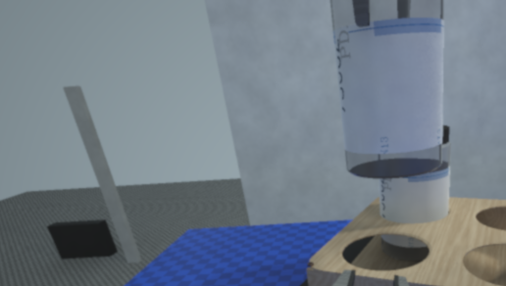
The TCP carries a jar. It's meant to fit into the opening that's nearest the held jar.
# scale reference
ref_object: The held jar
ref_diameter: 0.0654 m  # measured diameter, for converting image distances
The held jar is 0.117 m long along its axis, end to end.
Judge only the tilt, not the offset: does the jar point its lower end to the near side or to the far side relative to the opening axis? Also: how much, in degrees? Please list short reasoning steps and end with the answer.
If it were straight, the jar would be seen about 78° from end-on
It's seen about 77° from end-on
Its rear end leans 78 - 77 = 1° to the near side, so its lower end points to the far side
Final answer: 1 deg to the far side

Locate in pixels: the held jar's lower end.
[393, 167]

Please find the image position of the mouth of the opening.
[385, 249]

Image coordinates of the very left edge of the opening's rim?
[342, 250]

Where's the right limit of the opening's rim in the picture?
[429, 247]

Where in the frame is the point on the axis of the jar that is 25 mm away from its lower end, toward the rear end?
[392, 129]

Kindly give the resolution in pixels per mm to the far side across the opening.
0.6

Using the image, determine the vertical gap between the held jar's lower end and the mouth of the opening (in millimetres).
62.0

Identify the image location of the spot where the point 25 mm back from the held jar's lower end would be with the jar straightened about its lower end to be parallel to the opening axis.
[392, 129]

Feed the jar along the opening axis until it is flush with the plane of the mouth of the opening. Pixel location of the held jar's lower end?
[395, 248]
